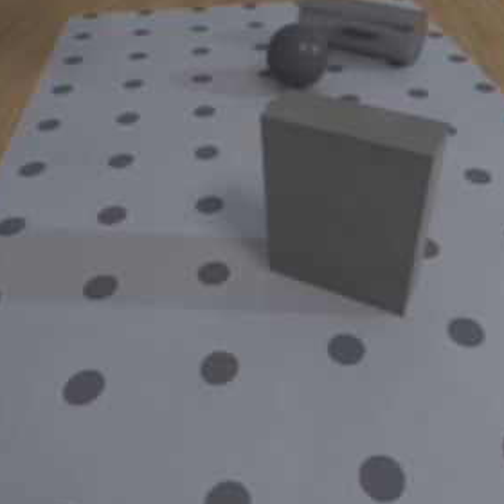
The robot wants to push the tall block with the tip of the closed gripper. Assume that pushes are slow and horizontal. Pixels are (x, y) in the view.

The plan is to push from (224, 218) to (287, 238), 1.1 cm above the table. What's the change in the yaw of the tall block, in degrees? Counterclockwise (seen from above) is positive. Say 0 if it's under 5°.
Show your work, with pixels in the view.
In the view, it goes mostly right.
The center of mass is at (347, 206). Projected to the push's height, it's at (344, 257).
The push's line passes through the center of mass.
Pushing right, through the center of mass, slides it with almost no turn.
Answer: 0
